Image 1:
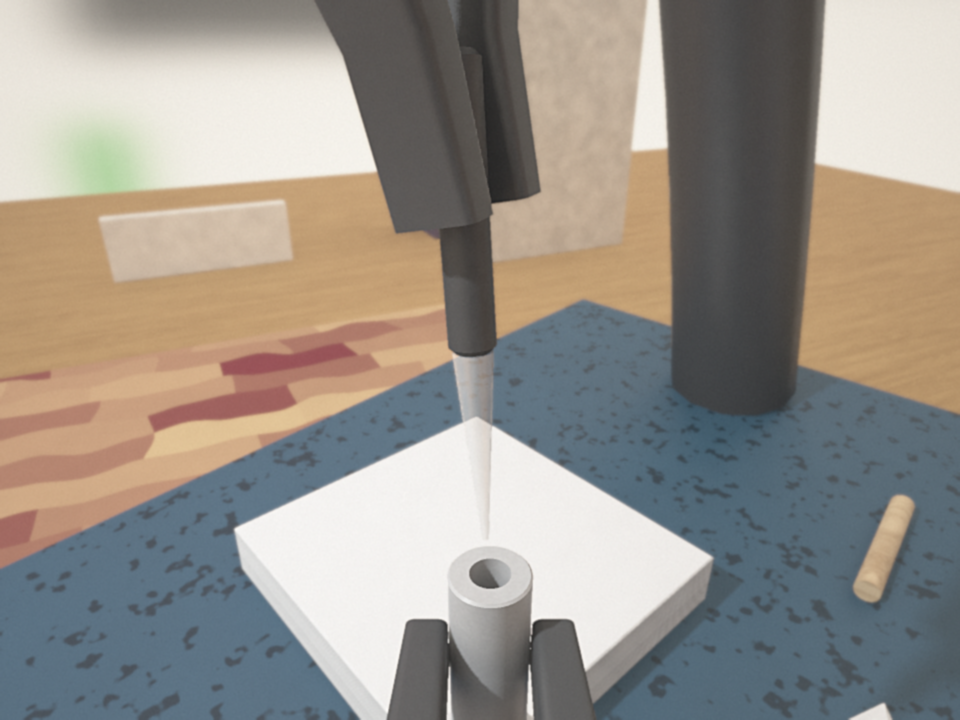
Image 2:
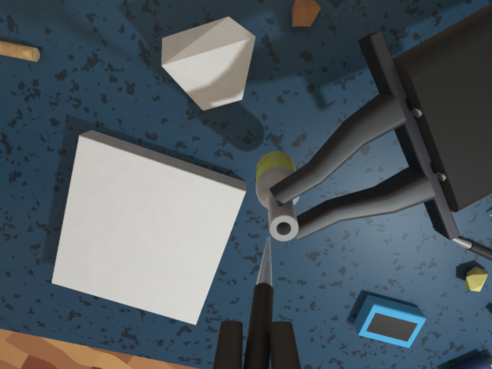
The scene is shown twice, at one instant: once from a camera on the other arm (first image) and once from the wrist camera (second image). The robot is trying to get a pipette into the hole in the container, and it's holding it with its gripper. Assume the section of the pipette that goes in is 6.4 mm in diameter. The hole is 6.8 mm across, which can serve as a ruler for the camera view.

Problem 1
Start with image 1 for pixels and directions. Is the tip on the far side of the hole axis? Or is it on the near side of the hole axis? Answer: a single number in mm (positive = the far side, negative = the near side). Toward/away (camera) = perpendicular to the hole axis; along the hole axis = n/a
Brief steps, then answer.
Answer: Image 1: tip at x=485, y=538, hole at x=490, y=573
Image 2: tip at x=268, y=237, hole at x=283, y=228
Let g be the gap along the axis, d the offset away from image 1's camera, and s the offset to the right in image 1
s ≈ -0.8 mm
In image 1 it looks 5.7 mm out along the axis: 0.73 g + 0.68 d = 5.7
In image 2 it looks -7.4 mm across the axis (right is positive): -0.95 d - 0.32 s = -7.4
Solving: g = 0.3 mm, d = 8.1 mm
Answer: 8.1
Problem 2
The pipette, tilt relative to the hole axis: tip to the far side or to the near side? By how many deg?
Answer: 7° to the near side
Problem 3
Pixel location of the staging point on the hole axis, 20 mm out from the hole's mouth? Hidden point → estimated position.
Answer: x=491, y=468
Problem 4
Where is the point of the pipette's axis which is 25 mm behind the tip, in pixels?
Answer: x=476, y=401
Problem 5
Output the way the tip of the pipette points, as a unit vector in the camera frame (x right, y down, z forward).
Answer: [0.06, 0.95, 0.31]
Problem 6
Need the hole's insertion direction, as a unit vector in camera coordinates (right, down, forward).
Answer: [0.00, 0.91, 0.42]
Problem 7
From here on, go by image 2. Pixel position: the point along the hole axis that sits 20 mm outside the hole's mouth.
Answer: x=286, y=251
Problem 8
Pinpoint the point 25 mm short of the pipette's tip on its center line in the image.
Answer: x=265, y=273
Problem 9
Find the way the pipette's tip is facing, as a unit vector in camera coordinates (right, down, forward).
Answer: [0.12, -0.45, 0.88]
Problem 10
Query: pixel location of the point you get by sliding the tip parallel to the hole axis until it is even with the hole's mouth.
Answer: x=268, y=237
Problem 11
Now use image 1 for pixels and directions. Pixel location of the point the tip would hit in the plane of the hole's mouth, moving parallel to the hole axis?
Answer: x=485, y=539
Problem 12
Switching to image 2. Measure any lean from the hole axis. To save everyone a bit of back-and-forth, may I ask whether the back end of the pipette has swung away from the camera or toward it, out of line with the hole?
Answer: Away
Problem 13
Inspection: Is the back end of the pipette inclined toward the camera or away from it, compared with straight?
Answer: The back end is inclined 6° away from the camera.
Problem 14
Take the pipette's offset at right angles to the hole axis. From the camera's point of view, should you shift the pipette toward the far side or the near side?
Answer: The near side
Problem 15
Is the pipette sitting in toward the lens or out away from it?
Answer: out
